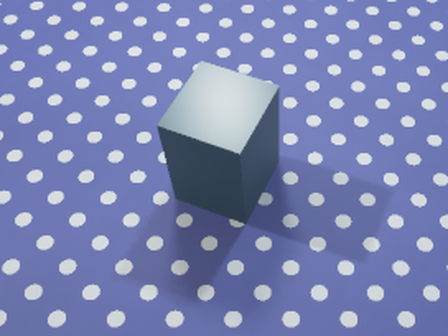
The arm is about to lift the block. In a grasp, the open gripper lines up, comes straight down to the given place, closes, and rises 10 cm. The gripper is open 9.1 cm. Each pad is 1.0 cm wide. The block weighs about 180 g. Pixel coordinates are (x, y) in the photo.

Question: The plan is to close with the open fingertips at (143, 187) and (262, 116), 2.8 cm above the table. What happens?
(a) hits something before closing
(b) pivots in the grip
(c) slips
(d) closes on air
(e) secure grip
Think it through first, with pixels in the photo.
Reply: Way in: clear.
The fingers overlap it by 4.4 cm from their tips.
Width at the pads: 6.3 cm
Once gripped, the pads press on it about 10° from head-on.
Weight: about 180 g
Center of mass: (224, 145), 1.2 cm horizontally from the middle of where it's gripped
The pads can hold that.
Answer: e
